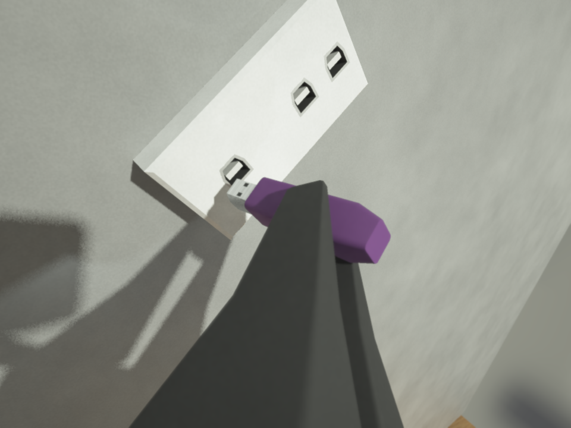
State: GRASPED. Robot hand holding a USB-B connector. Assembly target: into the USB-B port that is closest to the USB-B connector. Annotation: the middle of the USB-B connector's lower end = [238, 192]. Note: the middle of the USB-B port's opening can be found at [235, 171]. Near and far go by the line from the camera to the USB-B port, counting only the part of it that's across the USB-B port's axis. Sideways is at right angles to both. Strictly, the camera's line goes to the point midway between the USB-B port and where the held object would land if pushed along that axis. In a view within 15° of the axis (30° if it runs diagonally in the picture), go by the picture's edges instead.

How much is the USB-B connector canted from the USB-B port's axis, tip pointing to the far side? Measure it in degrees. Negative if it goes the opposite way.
-2

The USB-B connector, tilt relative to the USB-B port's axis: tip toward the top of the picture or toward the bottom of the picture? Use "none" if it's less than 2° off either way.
down

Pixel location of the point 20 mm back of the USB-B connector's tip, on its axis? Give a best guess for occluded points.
[282, 208]

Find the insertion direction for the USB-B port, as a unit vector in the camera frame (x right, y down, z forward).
[-0.59, -0.40, 0.70]

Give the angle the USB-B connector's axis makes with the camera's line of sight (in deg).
39

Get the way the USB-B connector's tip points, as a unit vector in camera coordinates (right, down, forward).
[-0.70, -0.26, 0.66]

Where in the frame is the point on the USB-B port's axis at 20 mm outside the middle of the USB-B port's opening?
[269, 193]

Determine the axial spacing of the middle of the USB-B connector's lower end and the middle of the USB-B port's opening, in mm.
6.5

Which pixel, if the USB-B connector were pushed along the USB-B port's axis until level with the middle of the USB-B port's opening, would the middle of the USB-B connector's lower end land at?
[228, 185]

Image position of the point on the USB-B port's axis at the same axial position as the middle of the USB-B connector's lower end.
[245, 177]
